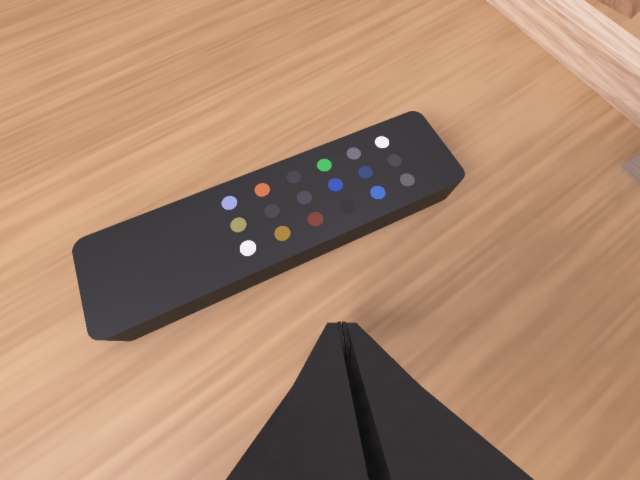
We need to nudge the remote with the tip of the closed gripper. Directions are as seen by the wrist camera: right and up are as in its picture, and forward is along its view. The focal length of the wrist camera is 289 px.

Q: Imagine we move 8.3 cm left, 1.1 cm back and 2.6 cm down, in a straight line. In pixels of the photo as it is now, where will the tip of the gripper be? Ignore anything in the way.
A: (118, 421)

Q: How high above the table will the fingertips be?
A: 1.3 cm

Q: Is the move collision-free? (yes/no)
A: yes

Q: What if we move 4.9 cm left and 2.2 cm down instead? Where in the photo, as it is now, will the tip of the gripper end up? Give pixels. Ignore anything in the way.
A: (219, 392)

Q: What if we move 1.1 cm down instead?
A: (341, 365)

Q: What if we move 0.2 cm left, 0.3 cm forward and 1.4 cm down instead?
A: (336, 371)
